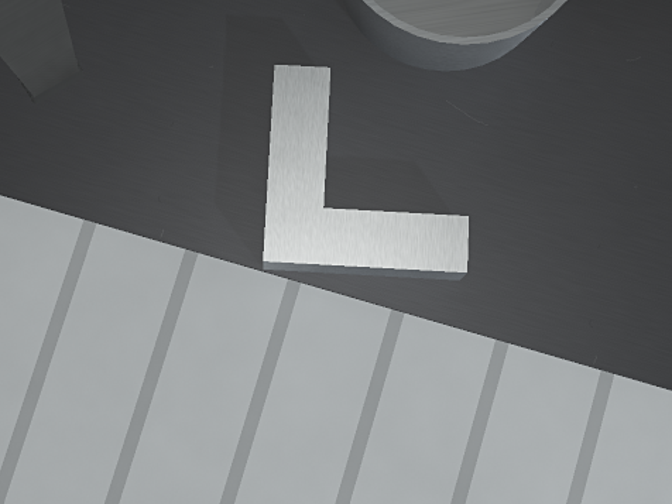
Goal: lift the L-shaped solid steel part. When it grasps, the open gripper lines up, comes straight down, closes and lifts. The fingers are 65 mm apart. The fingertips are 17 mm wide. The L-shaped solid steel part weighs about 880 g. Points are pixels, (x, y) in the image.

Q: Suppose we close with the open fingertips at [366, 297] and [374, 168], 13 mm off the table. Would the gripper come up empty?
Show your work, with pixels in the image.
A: Way in: clear.
The fingers overlap it by 11 mm from their tips.
Width at the pads: 28 mm
Once gripped, the pads press on it head-on.
Weight: about 880 g
Center of mass: [336, 200], 28 mm horizontally from the middle of where it's gripped
The pads can hold that.
Answer: No.
